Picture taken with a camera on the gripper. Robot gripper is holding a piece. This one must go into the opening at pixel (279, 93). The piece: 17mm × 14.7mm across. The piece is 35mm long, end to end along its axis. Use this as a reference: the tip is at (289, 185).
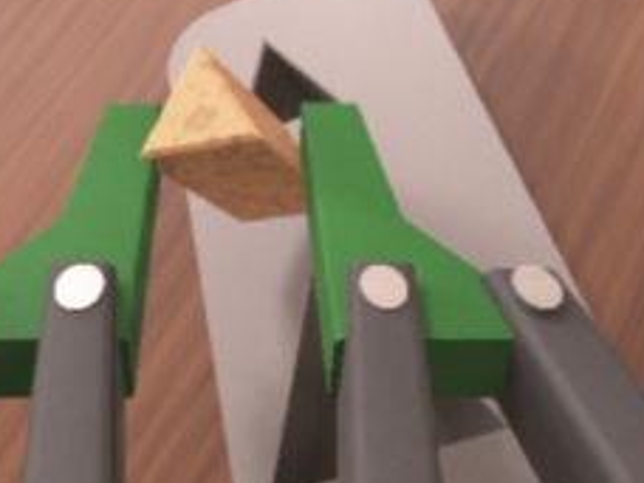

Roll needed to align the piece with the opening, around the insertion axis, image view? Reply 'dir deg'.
ccw 12

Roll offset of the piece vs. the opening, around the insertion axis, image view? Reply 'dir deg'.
cw 12

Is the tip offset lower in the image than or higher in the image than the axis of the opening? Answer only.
lower

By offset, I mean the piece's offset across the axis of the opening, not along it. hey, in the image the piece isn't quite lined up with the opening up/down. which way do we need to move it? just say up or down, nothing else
up
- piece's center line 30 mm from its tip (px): (213, 123)
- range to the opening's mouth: 13.6 cm
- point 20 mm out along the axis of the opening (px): (239, 50)
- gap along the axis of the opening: 10.3 mm
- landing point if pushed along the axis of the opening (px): (309, 201)
